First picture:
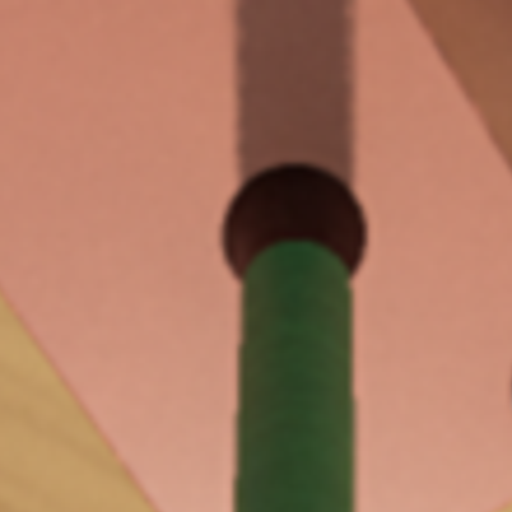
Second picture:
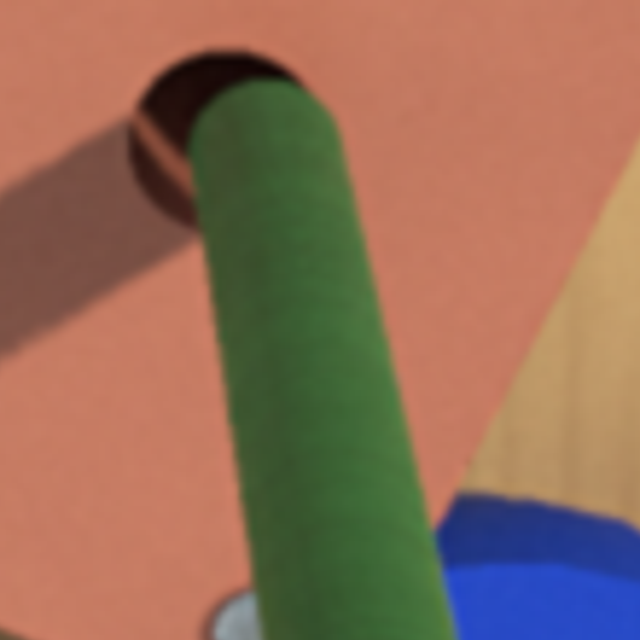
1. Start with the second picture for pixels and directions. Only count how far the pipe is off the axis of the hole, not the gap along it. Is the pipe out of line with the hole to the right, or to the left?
right
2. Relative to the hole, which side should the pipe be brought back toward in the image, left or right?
Left
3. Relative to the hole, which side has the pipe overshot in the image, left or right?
Right
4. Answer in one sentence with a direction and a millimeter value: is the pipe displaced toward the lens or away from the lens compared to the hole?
It is displaced 0.9 mm toward the lens.
